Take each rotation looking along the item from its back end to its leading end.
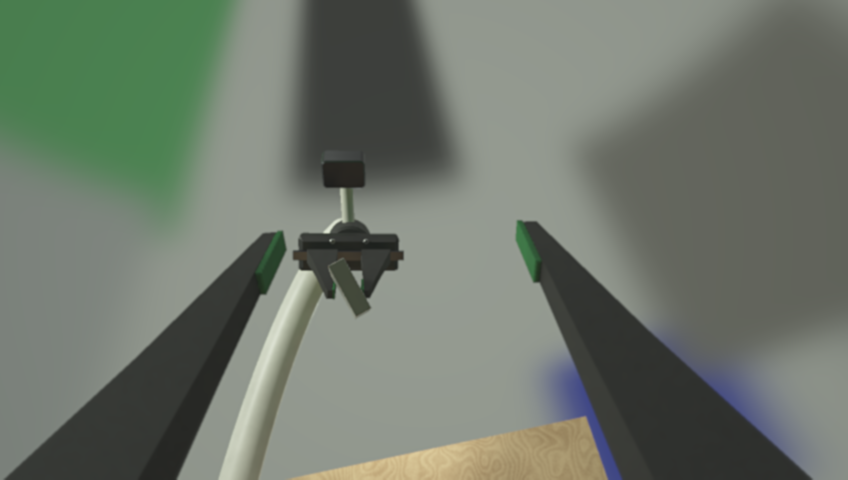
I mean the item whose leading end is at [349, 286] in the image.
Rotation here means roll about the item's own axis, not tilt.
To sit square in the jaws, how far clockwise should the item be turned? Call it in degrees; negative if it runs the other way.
-29

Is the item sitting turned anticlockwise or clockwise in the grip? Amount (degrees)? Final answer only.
29 degrees clockwise
